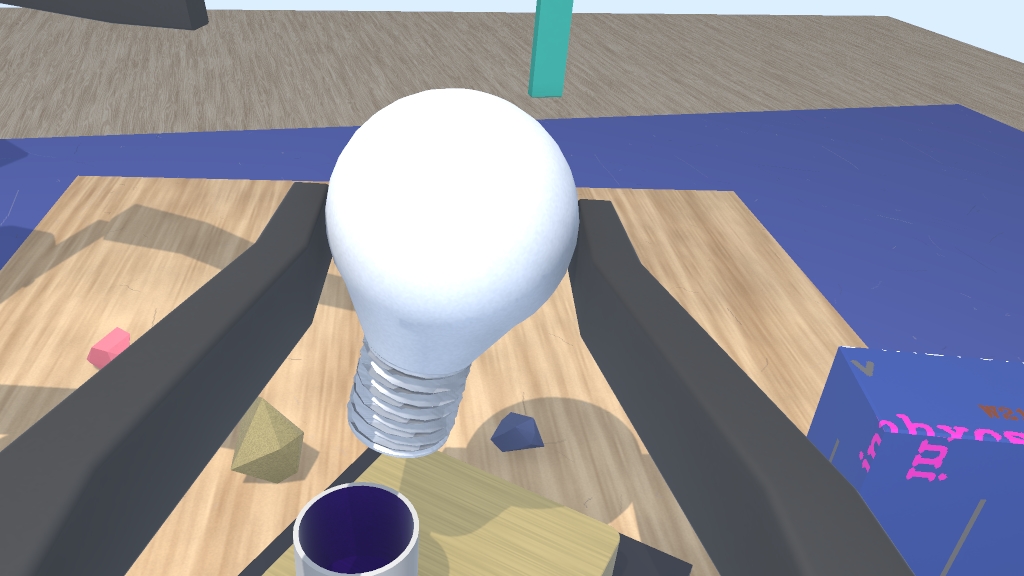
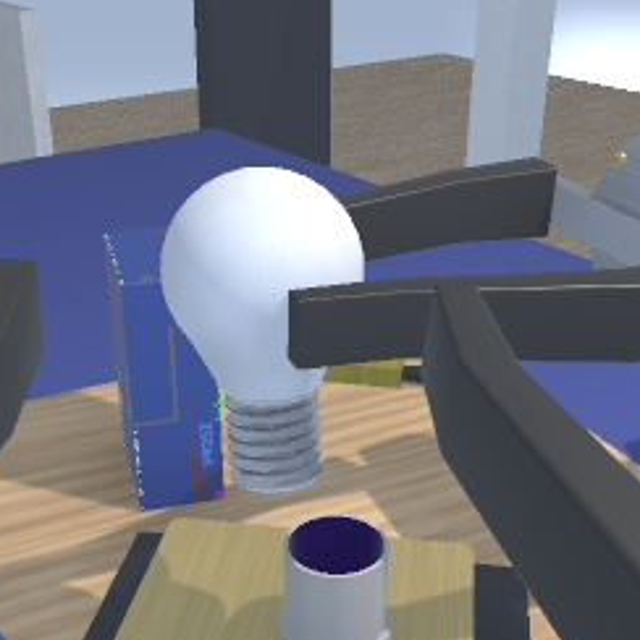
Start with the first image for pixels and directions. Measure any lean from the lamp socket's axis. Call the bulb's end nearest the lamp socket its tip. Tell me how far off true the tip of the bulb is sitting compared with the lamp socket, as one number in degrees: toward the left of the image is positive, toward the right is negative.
10.7°

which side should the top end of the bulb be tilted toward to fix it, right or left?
left

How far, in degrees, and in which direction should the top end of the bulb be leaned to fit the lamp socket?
10.7° to the left

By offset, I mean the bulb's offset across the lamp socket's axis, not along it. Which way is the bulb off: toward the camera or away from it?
Away from the camera, 13 mm.

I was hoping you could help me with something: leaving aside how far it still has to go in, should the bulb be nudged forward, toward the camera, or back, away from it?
forward

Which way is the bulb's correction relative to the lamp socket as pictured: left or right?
Left

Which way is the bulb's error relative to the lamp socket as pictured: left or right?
Right

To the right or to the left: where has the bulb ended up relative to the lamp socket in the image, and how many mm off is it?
To the right, 10 mm
